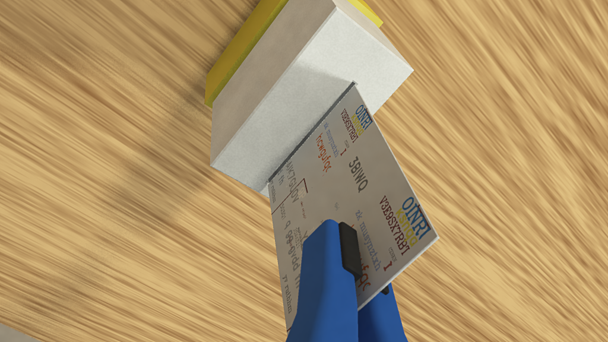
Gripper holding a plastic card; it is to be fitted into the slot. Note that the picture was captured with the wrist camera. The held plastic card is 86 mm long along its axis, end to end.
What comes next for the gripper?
It's lined up and straight, so guide it straight in.

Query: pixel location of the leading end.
[309, 137]

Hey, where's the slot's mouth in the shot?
[308, 135]

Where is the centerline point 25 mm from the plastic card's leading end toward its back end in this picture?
[320, 172]

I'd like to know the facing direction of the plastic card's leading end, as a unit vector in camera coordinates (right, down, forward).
[-0.13, -0.54, 0.83]

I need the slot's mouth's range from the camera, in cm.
19.5 cm

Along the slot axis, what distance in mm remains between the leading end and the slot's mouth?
1.9 mm

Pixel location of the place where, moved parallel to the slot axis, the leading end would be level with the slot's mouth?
[309, 135]

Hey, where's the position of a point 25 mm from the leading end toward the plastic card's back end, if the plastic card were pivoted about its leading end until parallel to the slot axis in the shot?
[320, 173]

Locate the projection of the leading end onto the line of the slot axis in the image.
[309, 138]
